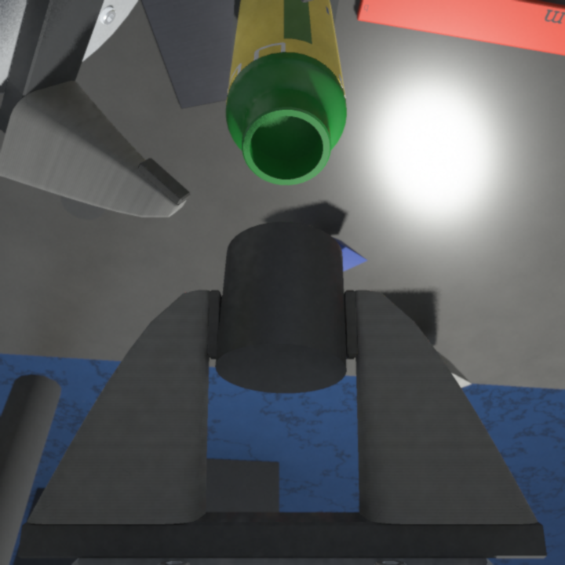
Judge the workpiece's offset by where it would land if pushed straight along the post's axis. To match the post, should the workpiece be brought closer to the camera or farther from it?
Closer
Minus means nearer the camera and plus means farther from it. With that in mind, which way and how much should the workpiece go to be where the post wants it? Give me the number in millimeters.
-13.7 mm
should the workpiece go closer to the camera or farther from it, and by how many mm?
closer to the camera, 13.7 mm
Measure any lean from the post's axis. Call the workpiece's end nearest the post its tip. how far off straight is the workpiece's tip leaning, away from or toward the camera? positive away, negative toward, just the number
-12°
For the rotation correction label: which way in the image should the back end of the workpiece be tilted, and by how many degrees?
Right, 2°
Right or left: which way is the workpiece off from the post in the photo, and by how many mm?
Left, 0.6 mm
